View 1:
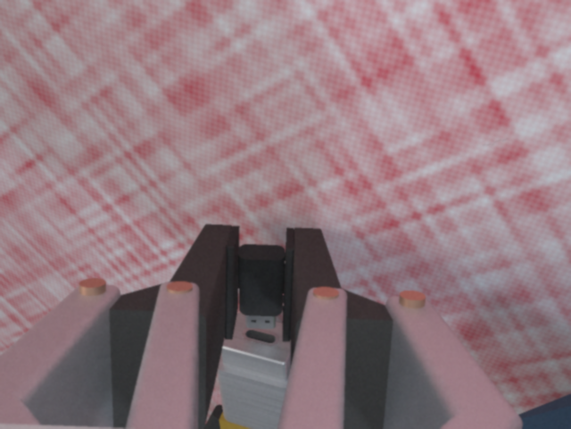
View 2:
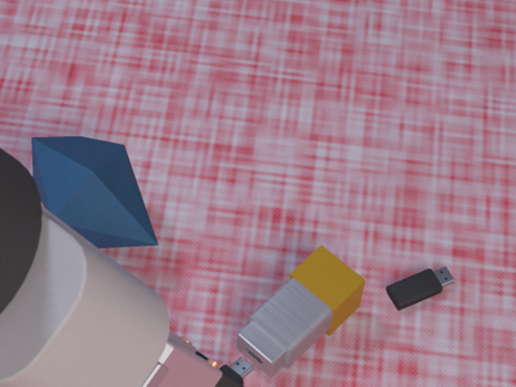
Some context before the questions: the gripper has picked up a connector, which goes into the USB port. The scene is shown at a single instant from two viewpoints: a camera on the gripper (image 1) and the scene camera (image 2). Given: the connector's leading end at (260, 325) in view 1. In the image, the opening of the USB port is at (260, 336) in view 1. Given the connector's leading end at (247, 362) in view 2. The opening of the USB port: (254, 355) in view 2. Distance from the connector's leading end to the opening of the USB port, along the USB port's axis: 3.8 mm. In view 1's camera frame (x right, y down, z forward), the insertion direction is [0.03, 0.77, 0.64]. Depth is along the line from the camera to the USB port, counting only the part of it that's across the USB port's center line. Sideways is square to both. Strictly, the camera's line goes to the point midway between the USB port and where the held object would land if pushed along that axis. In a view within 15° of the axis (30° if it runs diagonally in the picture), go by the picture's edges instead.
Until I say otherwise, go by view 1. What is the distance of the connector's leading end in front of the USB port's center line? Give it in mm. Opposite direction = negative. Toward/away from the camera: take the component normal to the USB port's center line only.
-0.6

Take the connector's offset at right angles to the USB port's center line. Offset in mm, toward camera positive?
-0.6 mm

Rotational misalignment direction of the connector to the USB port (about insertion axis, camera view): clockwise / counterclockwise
counterclockwise

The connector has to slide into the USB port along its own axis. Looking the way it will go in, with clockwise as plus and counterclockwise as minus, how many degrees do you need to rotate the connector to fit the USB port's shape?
+18°

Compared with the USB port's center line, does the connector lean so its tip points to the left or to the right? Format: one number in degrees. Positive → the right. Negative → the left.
-3

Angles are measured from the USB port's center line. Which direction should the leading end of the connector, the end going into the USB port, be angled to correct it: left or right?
right

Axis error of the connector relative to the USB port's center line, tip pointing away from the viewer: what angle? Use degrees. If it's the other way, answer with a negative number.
1
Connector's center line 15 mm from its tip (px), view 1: (261, 288)
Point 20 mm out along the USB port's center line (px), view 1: (256, 286)
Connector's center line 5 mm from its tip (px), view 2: (238, 370)
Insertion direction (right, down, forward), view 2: [0.68, -0.59, 0.43]
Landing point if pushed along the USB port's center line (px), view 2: (254, 356)
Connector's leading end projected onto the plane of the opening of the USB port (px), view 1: (261, 334)
